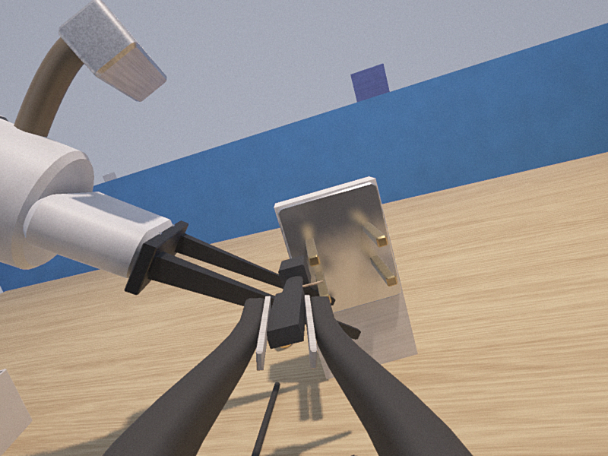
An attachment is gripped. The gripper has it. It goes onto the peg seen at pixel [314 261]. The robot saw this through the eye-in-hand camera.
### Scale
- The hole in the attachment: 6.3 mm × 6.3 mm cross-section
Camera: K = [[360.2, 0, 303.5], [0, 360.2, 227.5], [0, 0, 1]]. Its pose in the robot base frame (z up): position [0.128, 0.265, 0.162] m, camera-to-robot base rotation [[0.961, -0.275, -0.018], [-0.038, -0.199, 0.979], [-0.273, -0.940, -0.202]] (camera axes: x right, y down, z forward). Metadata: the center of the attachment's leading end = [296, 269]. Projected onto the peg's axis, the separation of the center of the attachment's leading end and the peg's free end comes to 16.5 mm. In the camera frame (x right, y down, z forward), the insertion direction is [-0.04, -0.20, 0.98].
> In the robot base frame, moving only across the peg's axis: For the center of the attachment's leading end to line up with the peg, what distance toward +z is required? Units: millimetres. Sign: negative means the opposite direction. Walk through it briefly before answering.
Move to the right ≈ 10.0 mm, along [0.99, 0.00, -0.14]
Move further from the camera ≈ 2.3 mm, along [-0.14, 0.00, -0.99]
z: 10.0 × -0.14 + 2.3 × -0.99 = -3.7 mm
=> -3.7

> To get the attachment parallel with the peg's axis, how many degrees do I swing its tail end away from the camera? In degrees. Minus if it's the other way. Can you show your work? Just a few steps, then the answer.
If it were straight, the attachment would be seen about 18° from end-on
It's seen about 19° from end-on
Its tail end leans 19 - 18 = 1° further from the camera, so its leading end points nearer to the camera
=> -1

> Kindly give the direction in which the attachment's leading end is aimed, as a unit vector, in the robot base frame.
[0.08, 1.00, 0.00]

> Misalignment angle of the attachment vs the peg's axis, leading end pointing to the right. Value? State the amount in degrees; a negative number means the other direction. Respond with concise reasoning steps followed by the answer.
Leading end at [296, 269]
50 mm back along its center line: [288, 314]
If it were straight, that would be at [298, 311]
The difference has a component of 10.7 px to the left
At about 2.74 px/mm, that's 10.7 / 2.74 = 3.9 mm
Its tail end leans asin(3.9 / 50) = 4° that way, so its leading end points to the right
=> 4

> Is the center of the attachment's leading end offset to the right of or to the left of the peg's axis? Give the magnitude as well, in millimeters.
10.0 mm left

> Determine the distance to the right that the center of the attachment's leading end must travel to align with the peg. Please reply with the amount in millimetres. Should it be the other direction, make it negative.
10.0

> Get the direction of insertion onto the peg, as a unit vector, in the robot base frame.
[0.00, 1.00, 0.00]

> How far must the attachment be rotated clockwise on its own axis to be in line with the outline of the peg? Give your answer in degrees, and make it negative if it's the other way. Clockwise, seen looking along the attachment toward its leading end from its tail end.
0

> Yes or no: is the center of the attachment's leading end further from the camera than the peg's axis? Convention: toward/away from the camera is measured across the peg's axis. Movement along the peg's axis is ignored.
no

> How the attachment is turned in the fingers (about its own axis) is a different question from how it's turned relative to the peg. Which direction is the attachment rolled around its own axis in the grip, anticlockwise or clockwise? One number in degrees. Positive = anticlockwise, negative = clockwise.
15
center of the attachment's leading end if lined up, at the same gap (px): [316, 270]
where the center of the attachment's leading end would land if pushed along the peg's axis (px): [295, 259]
